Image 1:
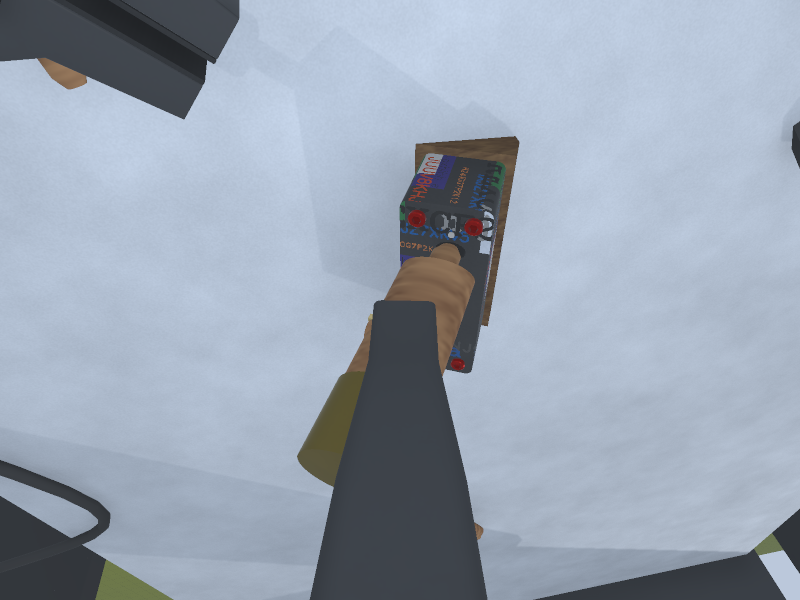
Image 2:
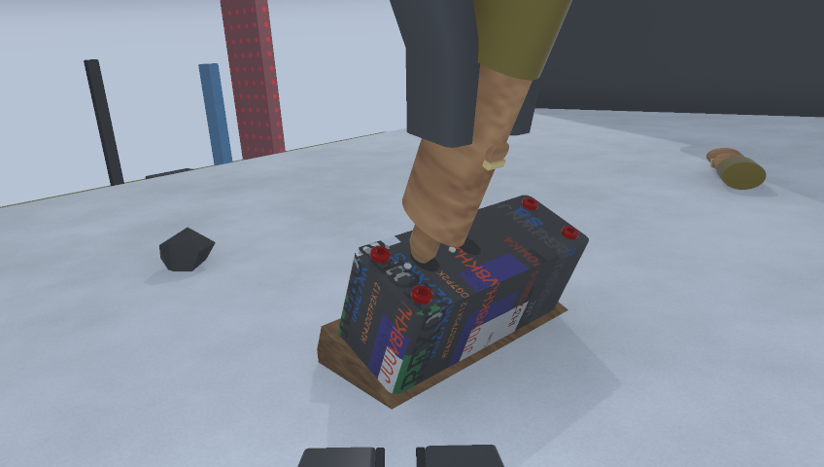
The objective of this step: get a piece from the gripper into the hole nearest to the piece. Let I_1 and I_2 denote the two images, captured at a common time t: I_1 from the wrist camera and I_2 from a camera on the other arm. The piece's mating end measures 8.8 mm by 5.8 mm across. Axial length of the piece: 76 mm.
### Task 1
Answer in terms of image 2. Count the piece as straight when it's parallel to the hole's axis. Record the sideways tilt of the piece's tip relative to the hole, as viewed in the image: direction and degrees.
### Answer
Left, 2.6°

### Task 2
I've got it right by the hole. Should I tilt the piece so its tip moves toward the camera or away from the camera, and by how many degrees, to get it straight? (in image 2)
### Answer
Tip toward the camera, 2.4°

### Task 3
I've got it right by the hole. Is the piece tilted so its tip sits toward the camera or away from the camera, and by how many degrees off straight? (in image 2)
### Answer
Tip away from the camera, 2.4°

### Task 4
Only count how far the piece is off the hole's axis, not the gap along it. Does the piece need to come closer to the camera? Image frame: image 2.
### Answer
No.

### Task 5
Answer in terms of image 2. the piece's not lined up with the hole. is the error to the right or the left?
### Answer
to the left
